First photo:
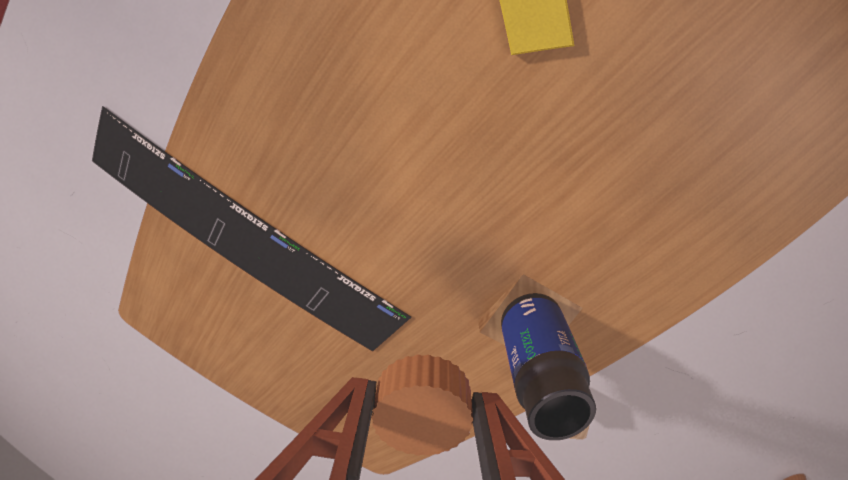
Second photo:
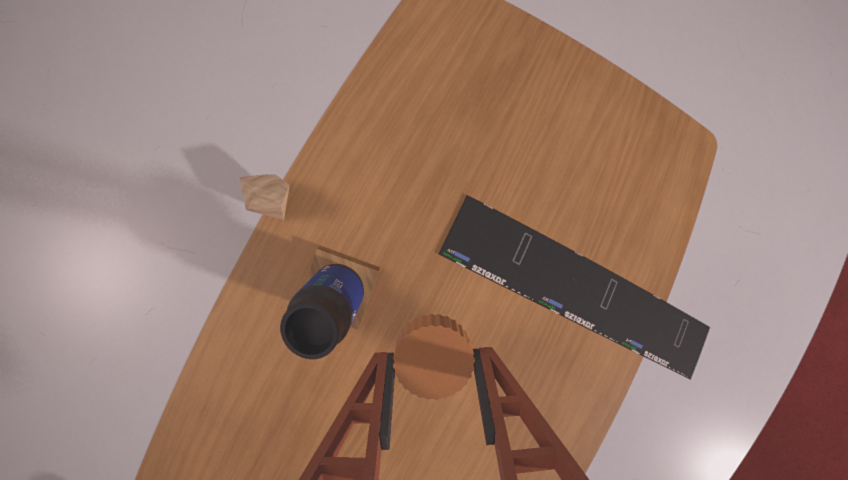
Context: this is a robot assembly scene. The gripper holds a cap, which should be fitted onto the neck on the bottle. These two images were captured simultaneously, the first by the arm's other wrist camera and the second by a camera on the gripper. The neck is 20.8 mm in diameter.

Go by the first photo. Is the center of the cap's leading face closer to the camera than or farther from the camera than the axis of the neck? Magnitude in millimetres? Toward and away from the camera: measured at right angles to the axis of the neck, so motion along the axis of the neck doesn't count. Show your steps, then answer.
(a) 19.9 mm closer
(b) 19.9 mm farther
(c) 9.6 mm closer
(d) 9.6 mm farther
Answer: The first photo: leading end at x=423, y=391, neck at x=562, y=417
The second photo: leading end at x=433, y=349, neck at x=308, y=331
Let g be the gap along the axis, d the offset away from the first photo's camera, and s the offset to the right in the first photo
s ≈ -37.3 mm
In the first photo it looks -17.3 mm out along the axis: 0.71 g + 0.69 d + 0.13 s = -17.3
In the second photo it looks -17.7 mm out along the axis: 0.41 g - 0.5 d + 0.76 s = -17.7
Solving: g = 1.8 mm, d = -19.9 mm
Final answer: a

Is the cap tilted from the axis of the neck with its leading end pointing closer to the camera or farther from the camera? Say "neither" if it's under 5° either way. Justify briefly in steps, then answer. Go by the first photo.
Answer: If it were straight, the cap would be seen about 40° from end-on
It's seen about 41° from end-on
Its back end leans 41 - 40 = 1° farther from the camera, so its leading end points closer to the camera
Final answer: neither
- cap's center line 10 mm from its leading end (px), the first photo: x=422, y=417
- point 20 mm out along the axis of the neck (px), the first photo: x=577, y=467
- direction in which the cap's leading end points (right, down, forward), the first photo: [0.03, -0.39, 0.92]
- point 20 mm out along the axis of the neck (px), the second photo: x=293, y=354
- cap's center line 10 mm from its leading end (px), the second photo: x=433, y=361
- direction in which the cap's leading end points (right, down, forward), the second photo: [0.00, -0.13, 0.99]
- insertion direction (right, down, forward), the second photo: [0.00, -0.16, 0.99]
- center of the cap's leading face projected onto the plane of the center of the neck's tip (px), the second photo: x=433, y=347
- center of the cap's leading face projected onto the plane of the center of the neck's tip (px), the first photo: x=423, y=387

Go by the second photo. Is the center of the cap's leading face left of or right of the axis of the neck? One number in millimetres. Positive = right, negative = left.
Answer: 41.6

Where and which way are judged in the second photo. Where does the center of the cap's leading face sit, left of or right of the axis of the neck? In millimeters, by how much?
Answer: right, 41.6 mm

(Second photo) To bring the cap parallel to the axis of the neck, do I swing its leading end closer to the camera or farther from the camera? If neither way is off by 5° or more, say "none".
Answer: none
